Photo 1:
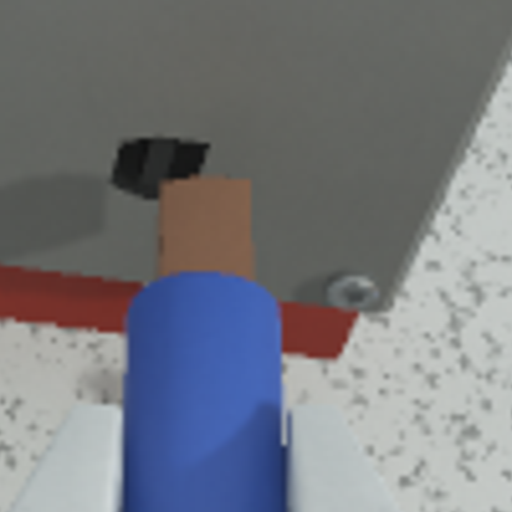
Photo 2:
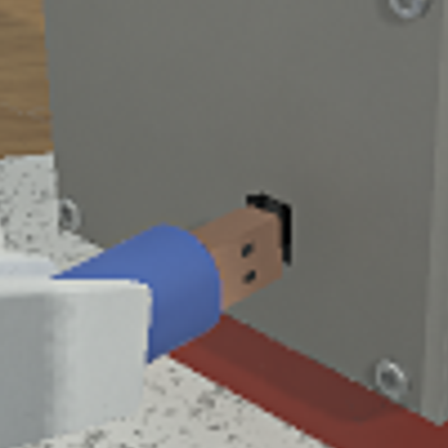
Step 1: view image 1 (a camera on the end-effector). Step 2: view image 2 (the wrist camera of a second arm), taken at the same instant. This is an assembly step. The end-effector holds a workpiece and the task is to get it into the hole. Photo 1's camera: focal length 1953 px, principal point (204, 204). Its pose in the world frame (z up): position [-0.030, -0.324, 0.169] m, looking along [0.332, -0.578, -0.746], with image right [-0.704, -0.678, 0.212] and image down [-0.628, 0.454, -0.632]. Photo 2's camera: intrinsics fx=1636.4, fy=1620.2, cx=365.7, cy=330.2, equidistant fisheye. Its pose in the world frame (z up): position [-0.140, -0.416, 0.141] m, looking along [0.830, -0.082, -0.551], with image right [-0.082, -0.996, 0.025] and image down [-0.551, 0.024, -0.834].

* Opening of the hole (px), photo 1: (157, 169)
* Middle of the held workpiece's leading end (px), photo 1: (201, 204)
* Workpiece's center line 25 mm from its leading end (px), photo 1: (203, 451)
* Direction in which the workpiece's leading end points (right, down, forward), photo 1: [-0.01, -0.76, 0.65]
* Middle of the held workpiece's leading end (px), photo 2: (259, 237)
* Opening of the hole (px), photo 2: (268, 225)
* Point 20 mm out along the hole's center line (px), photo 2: (146, 288)
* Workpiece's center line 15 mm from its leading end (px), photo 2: (166, 286)
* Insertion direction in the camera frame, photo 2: [0.66, -0.40, 0.64]
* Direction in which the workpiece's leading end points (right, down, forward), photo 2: [0.65, -0.40, 0.64]
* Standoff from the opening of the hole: 5.0 mm
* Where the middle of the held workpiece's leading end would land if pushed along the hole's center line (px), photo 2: (289, 222)
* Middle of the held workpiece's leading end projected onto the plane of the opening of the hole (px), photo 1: (201, 160)

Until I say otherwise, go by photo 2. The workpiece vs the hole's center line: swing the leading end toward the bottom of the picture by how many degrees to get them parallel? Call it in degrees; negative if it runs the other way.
0.0

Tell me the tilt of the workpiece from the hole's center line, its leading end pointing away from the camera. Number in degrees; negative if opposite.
+0.2

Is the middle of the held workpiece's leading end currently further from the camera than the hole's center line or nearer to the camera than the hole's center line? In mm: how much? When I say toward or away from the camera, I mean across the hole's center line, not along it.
Nearer, 3.9 mm

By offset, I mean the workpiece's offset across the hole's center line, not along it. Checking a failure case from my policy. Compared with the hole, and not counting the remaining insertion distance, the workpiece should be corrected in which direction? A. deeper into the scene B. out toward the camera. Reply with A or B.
A
